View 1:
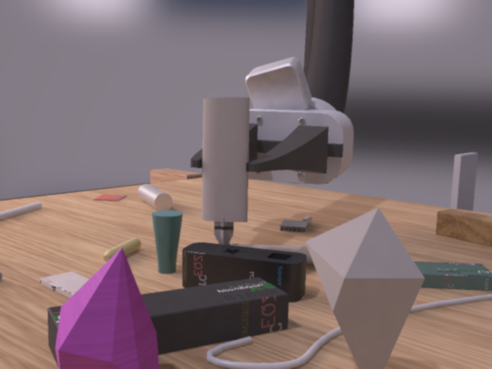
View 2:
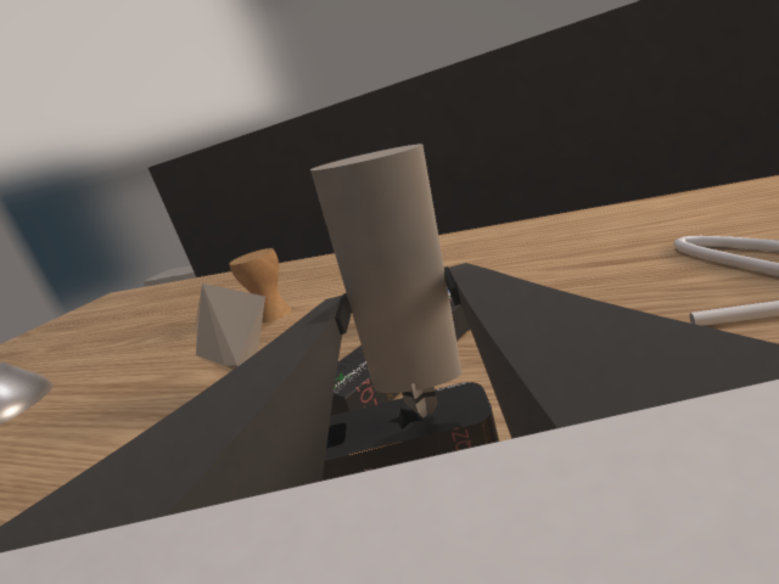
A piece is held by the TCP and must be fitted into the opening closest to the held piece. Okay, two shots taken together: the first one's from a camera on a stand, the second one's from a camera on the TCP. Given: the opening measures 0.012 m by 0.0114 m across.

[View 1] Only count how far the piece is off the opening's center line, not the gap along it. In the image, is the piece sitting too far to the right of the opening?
No

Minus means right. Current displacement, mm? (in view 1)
5.2 mm

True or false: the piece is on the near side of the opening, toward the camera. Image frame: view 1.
False

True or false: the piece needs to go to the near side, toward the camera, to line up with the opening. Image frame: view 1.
True

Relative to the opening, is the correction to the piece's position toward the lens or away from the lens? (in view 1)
Toward the lens

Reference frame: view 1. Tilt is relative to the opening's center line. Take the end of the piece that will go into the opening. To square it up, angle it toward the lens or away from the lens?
Away from the lens

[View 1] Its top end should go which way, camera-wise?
Toward the camera.

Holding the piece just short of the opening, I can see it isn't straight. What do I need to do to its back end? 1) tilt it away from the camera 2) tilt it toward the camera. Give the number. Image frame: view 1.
2
